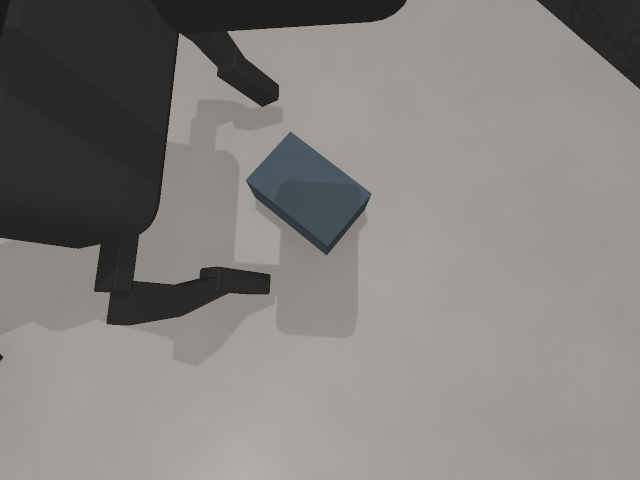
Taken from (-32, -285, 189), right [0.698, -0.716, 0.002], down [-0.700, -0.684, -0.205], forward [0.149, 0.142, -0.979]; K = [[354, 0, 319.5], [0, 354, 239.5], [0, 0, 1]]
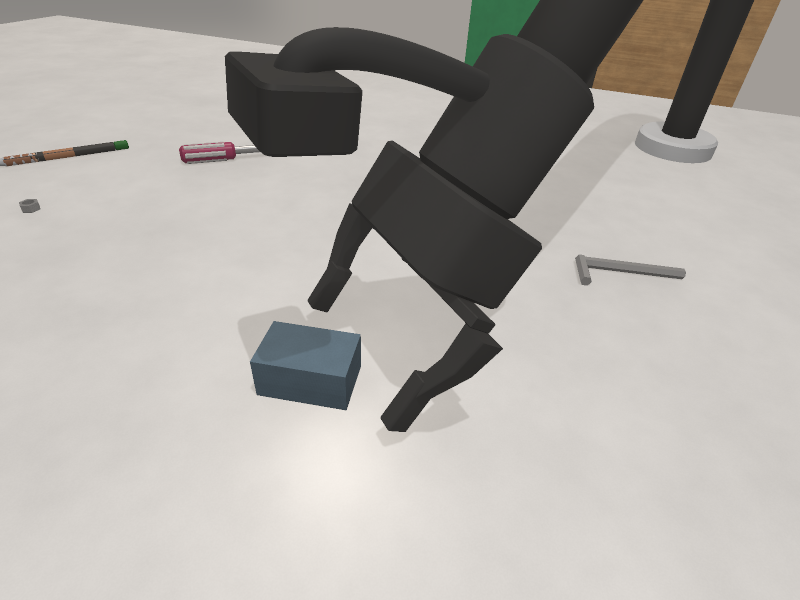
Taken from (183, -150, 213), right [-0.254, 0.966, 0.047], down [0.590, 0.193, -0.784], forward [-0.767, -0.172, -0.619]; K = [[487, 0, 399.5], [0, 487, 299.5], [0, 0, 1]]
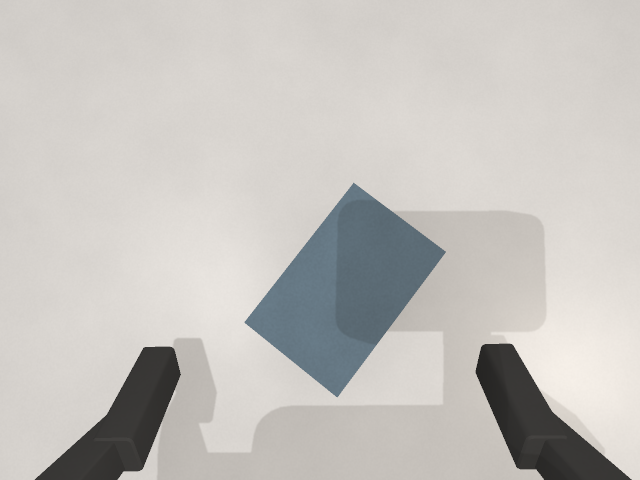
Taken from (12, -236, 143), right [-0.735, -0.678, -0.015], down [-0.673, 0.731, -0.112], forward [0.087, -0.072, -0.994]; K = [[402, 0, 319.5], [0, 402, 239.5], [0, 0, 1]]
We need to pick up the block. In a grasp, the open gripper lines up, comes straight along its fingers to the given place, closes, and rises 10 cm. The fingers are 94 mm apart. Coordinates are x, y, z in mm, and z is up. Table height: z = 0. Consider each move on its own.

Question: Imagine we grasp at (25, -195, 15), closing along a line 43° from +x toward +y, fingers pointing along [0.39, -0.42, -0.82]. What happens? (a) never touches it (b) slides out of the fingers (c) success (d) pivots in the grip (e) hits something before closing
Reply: e

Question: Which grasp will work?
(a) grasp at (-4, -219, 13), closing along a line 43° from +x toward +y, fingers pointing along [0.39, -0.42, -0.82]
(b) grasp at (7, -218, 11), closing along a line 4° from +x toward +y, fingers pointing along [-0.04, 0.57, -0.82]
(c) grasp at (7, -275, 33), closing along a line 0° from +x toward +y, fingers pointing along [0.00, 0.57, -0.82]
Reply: (b)

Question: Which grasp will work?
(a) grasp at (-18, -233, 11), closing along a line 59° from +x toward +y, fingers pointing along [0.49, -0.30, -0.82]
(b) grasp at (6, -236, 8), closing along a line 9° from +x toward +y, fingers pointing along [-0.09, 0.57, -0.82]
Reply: (b)

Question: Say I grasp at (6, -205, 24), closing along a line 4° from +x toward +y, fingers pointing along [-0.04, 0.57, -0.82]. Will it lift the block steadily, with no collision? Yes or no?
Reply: No

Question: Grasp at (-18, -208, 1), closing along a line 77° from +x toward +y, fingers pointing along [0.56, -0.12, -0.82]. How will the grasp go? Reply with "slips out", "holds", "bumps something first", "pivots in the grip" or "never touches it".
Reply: bumps something first

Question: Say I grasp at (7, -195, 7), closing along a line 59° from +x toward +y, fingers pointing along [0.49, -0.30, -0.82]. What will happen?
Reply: A finger catches its edge, and pushes it aside.
